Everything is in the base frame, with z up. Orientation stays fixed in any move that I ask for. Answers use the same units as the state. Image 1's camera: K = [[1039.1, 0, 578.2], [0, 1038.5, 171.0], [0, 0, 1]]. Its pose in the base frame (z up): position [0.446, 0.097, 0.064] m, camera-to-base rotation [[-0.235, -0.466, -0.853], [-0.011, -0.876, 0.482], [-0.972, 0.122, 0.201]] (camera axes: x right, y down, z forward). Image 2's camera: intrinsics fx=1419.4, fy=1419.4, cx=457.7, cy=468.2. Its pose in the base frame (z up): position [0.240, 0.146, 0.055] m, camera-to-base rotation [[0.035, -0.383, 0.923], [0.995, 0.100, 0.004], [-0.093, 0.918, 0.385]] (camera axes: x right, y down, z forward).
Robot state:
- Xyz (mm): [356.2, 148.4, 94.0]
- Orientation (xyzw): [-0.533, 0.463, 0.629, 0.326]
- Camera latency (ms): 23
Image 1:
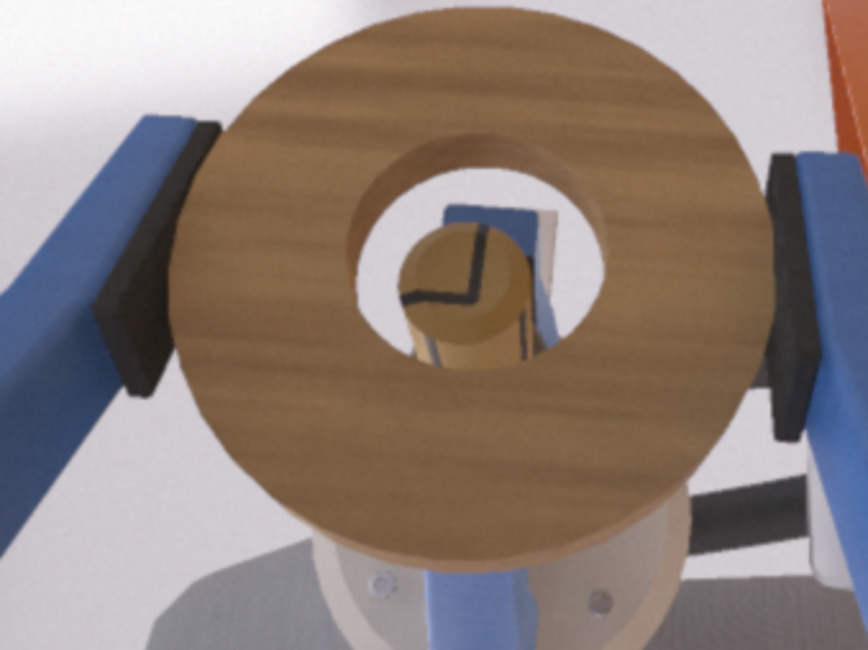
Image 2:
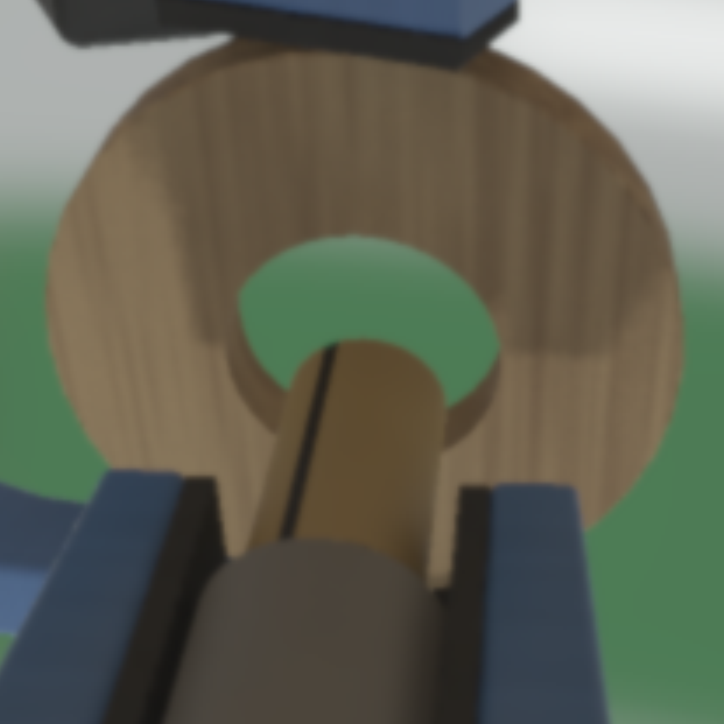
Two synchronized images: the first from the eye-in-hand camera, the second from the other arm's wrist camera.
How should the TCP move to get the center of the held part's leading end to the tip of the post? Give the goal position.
[354.8, 149.3, 96.4]

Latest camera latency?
23 ms
